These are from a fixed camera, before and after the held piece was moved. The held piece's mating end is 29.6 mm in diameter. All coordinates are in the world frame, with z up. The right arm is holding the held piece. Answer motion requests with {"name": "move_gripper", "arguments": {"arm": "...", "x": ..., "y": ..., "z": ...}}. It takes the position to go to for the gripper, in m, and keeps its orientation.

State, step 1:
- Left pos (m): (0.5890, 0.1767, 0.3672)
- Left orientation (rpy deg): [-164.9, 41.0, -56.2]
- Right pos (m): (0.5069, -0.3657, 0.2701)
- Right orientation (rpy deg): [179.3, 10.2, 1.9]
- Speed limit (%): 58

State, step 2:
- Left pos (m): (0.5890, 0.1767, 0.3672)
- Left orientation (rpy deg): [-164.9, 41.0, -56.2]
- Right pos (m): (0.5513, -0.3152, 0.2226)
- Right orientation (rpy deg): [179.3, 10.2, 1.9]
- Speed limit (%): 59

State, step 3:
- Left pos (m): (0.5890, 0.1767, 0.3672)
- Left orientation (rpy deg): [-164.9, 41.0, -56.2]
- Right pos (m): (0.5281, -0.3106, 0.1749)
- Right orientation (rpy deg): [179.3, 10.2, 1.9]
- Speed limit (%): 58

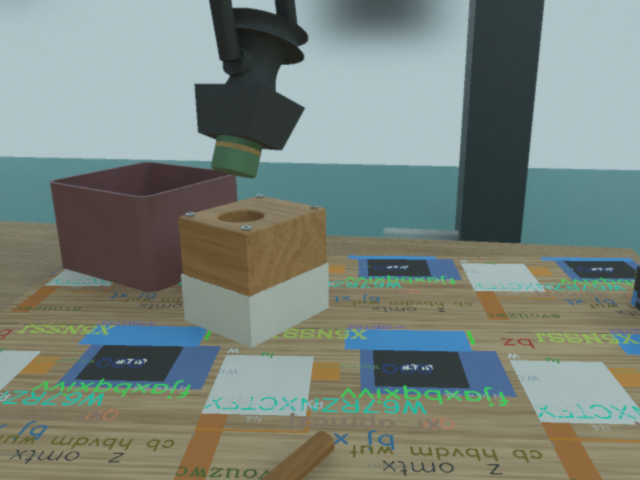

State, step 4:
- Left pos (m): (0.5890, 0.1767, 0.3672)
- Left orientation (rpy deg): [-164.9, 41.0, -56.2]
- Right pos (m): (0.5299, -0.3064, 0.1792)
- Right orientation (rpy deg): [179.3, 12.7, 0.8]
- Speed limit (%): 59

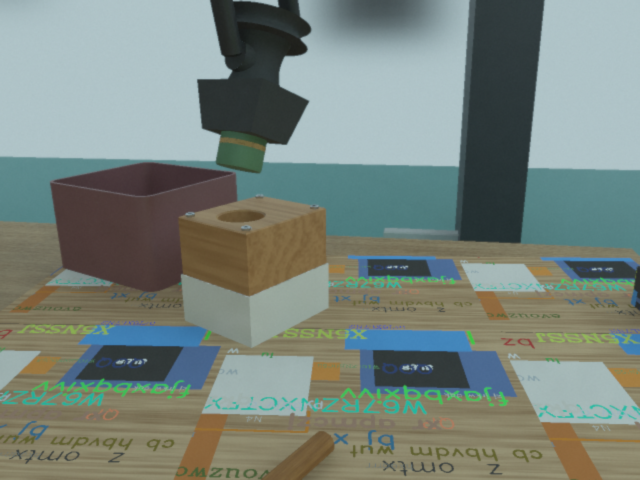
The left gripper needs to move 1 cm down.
{"name": "move_gripper", "arguments": {"arm": "left", "x": 0.5890, "y": 0.1767, "z": 0.3572}}

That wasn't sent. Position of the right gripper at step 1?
(0.5069, -0.3657, 0.2701)
